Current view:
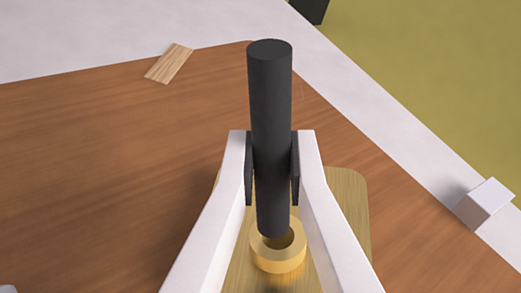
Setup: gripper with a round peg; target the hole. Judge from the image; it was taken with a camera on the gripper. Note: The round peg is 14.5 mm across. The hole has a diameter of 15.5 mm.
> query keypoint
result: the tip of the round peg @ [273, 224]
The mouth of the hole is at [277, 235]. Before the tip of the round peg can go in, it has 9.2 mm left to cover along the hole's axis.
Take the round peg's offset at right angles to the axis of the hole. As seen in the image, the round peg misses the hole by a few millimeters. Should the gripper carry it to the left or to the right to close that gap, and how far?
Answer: To the right, 2.0 mm
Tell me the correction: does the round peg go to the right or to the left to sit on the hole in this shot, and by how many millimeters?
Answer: To the right, 2.0 millimeters
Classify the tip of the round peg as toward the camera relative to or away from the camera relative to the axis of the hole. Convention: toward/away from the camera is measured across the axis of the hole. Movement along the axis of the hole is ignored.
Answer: Toward
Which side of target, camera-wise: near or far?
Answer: Near.
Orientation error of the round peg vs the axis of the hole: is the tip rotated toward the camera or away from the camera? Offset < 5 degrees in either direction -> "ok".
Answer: ok
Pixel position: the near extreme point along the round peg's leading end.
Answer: [273, 238]
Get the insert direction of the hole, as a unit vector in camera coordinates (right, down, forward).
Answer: [0.00, 0.77, 0.63]
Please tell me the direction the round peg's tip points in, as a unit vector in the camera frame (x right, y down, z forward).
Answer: [0.02, 0.79, 0.61]
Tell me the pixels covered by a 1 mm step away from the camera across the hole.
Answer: 1.8
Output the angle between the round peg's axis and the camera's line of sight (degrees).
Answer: 38
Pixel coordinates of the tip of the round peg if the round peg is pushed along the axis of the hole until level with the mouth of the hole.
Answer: [273, 237]
